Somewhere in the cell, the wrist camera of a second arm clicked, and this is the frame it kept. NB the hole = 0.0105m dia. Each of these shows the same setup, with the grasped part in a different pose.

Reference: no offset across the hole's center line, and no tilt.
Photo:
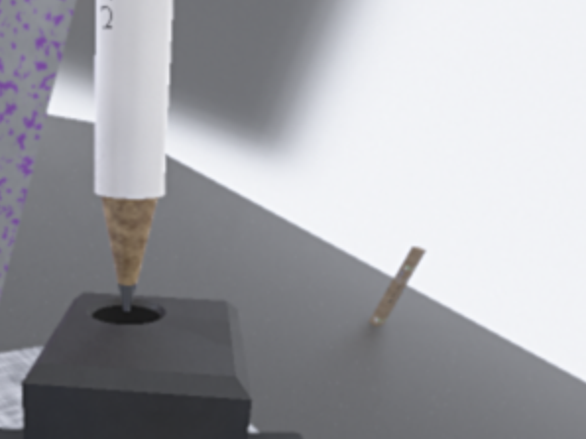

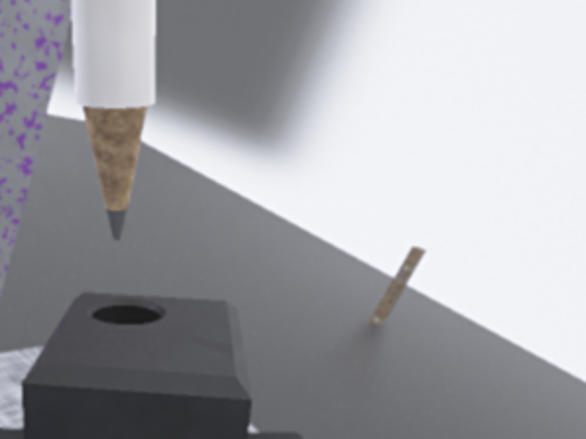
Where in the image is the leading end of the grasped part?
(116, 239)
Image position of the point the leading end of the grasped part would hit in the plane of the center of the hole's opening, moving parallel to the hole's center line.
(115, 322)

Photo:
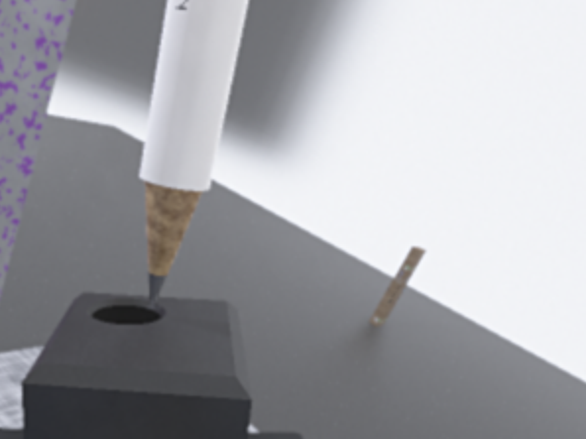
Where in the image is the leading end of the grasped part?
(152, 300)
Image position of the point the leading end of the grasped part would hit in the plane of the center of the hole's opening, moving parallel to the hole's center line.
(152, 314)

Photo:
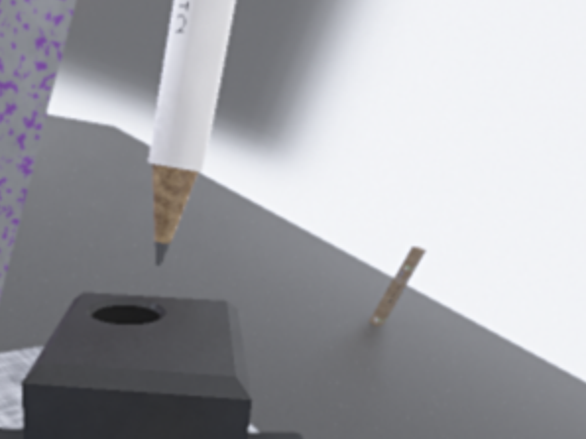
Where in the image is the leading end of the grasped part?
(158, 265)
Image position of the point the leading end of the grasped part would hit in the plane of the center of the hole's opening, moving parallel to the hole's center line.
(157, 275)

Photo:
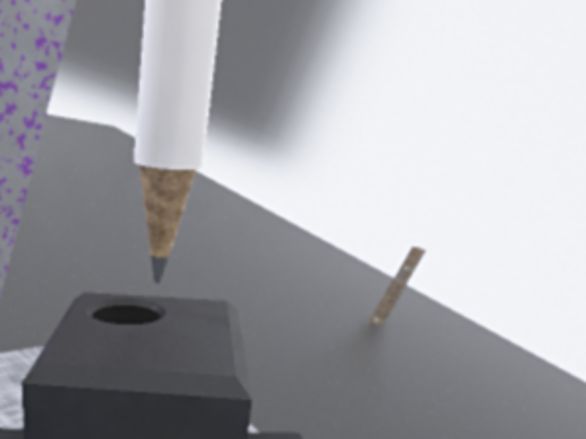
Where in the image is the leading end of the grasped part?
(157, 282)
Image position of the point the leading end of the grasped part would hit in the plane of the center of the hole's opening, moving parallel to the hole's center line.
(156, 307)

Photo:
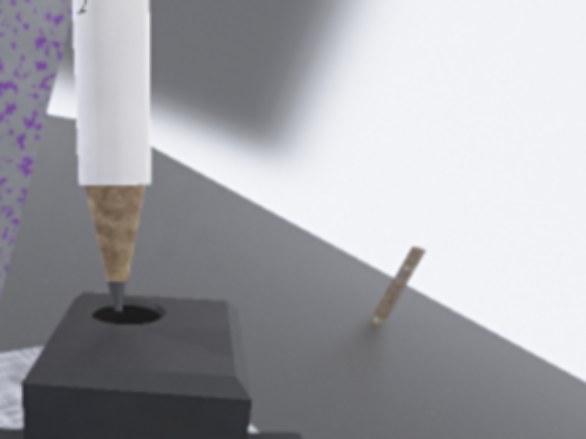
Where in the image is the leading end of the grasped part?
(117, 310)
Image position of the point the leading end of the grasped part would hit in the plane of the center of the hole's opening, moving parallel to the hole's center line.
(117, 322)

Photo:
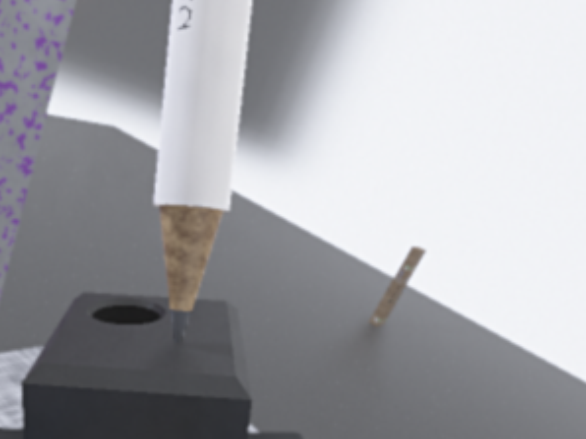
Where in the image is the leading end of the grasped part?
(177, 342)
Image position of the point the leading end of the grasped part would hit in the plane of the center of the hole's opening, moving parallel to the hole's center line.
(177, 344)
